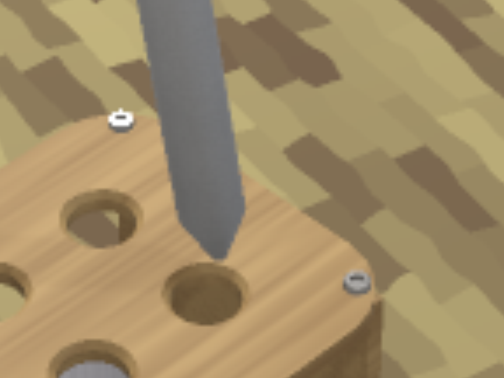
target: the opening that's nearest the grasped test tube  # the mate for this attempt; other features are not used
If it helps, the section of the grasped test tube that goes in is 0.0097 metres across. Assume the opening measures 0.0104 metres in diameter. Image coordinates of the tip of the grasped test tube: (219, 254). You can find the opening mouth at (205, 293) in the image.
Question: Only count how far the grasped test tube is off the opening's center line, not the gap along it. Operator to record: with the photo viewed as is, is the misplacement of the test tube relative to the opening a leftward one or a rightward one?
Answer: Rightward

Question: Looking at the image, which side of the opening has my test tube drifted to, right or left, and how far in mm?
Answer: Right, 1.9 mm

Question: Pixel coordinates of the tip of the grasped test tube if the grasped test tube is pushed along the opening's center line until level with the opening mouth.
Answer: (219, 273)

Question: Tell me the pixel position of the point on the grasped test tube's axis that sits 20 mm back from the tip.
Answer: (200, 151)

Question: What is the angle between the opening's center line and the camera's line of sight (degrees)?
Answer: 45

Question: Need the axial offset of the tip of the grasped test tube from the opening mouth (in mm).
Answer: 3.6

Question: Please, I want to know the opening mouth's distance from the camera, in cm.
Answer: 37.2 cm

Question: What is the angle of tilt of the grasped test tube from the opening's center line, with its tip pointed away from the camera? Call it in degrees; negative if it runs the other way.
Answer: 1

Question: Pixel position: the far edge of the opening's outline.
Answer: (205, 267)

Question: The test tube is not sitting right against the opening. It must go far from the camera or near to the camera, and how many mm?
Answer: Near to the camera, by 4.1 mm.

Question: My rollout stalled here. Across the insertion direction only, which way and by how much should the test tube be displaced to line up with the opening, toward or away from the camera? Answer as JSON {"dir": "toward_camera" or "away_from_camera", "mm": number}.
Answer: {"dir": "toward_camera", "mm": 4.1}

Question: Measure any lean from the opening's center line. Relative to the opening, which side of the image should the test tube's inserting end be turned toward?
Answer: Left

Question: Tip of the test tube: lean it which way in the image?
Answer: Left
